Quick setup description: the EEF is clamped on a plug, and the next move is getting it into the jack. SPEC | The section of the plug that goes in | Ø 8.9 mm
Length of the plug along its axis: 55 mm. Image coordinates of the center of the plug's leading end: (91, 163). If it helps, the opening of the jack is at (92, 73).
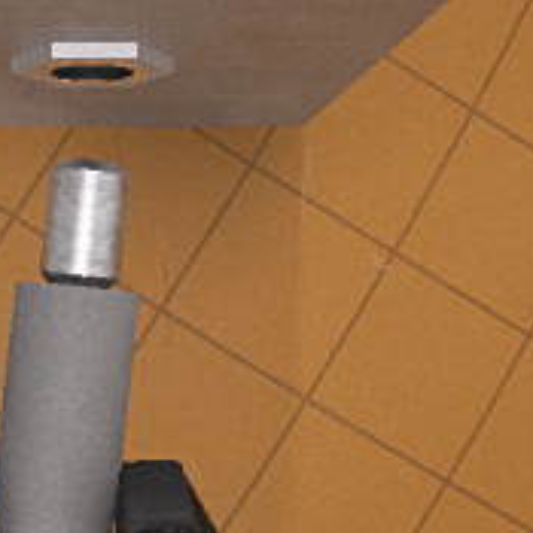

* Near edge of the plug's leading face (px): (91, 159)
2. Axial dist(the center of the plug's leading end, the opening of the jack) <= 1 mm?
No
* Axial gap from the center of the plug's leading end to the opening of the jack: 10.0 mm
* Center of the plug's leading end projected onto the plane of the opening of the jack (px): (92, 75)
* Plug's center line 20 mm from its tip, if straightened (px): (91, 343)
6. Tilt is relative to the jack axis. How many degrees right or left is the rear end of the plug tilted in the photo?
6° left.
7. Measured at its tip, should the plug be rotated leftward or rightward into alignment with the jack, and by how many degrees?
Leftward, 6°
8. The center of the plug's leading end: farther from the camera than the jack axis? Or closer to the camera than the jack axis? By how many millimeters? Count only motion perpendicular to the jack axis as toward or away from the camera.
1.1 mm farther
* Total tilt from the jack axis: 6 degrees
